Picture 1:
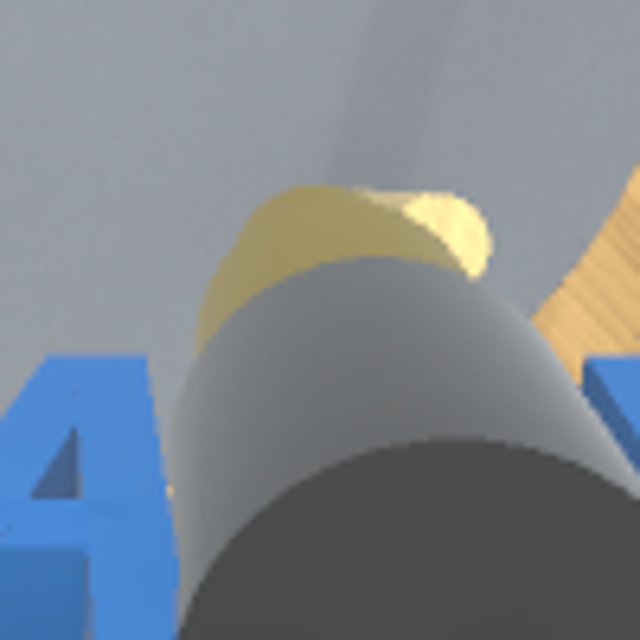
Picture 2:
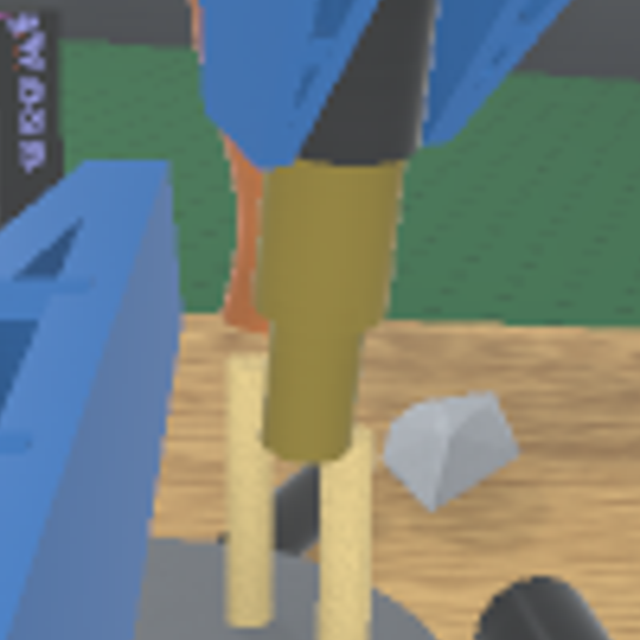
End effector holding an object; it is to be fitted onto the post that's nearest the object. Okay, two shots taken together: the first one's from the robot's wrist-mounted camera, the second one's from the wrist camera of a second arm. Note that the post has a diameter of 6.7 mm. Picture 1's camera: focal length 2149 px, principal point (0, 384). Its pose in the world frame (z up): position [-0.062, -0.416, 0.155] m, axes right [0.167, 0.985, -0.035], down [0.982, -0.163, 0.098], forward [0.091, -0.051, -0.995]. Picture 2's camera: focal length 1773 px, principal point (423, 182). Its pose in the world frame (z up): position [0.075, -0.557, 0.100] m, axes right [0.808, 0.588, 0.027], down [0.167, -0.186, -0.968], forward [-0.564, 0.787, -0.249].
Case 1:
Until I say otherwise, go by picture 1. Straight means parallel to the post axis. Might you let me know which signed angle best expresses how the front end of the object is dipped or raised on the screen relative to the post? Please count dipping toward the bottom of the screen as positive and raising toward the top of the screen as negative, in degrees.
-10°
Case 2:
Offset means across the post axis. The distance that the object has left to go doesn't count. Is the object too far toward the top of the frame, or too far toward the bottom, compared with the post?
Too far toward the bottom
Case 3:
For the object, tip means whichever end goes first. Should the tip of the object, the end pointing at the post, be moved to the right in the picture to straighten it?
No
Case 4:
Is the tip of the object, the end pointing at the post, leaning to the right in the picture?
Yes
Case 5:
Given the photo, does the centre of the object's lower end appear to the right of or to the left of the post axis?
Left
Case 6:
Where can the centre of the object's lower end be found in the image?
(317, 268)
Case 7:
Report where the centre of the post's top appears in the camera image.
(438, 245)
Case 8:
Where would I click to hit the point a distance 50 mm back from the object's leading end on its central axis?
(392, 520)
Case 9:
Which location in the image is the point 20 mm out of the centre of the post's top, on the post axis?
(497, 257)
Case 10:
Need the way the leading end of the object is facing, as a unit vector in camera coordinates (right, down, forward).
[0.08, -0.27, 0.96]
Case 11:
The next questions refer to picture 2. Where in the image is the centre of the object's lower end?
(306, 441)
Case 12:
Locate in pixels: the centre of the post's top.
(347, 434)
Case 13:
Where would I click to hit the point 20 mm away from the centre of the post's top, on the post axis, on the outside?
(349, 282)
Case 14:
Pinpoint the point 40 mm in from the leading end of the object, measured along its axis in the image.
(337, 138)
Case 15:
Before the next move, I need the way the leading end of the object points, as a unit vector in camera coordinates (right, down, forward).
[-0.11, 0.91, 0.39]
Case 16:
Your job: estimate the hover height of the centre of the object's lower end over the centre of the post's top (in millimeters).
2 mm
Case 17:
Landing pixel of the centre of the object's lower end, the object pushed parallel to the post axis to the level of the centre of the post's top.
(306, 454)
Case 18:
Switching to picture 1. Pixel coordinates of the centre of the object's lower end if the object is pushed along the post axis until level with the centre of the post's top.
(314, 267)
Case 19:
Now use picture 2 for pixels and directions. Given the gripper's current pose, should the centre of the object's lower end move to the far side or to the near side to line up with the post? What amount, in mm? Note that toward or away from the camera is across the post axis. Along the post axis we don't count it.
Far side, 6 mm
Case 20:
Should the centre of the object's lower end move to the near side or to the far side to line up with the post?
Far side
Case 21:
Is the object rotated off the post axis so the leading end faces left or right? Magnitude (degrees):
Left, 5 degrees
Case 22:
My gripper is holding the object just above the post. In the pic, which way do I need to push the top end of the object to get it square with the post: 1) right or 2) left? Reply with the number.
2
